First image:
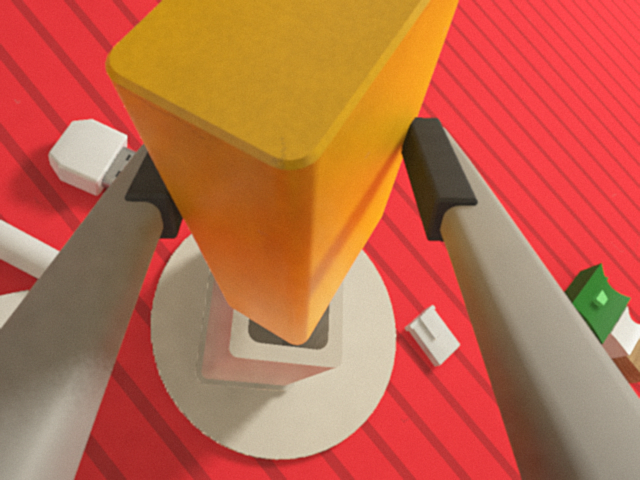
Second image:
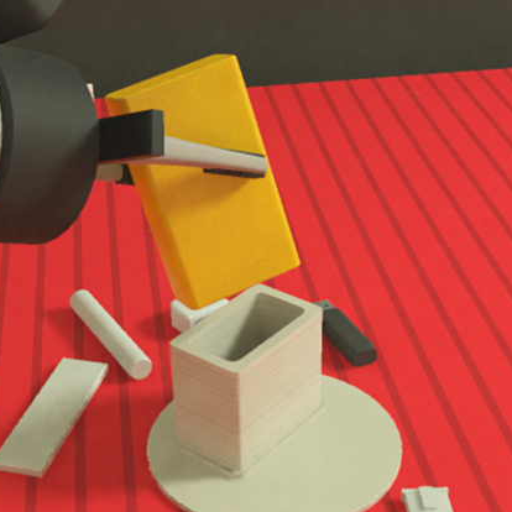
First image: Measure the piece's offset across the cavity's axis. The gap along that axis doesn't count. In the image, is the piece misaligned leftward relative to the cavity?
Yes

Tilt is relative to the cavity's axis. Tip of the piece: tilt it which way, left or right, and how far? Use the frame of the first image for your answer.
20° to the left

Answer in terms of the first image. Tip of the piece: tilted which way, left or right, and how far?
20° to the right

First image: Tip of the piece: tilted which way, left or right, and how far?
20° to the right

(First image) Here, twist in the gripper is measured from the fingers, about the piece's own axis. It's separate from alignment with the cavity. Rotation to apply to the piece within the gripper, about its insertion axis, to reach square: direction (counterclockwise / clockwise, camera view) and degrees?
counterclockwise, 31°

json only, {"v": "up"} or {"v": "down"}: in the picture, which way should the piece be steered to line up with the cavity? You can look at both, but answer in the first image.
{"v": "up"}

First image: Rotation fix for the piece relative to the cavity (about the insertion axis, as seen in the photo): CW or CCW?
CCW
